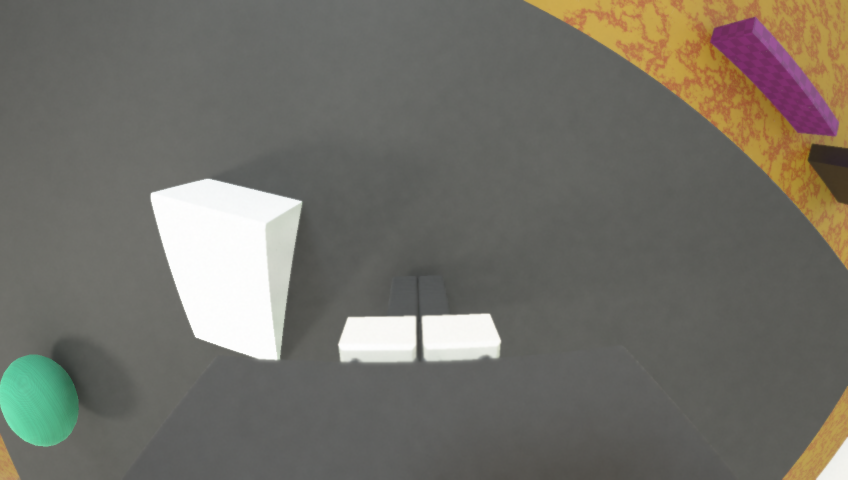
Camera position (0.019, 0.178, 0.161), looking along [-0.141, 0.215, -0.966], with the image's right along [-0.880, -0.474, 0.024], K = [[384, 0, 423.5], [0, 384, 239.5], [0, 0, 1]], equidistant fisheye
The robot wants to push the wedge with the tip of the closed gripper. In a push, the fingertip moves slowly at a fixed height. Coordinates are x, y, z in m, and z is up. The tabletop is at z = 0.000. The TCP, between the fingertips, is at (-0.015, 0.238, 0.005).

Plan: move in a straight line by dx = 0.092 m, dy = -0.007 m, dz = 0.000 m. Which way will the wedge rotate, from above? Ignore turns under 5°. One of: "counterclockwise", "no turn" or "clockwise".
counterclockwise
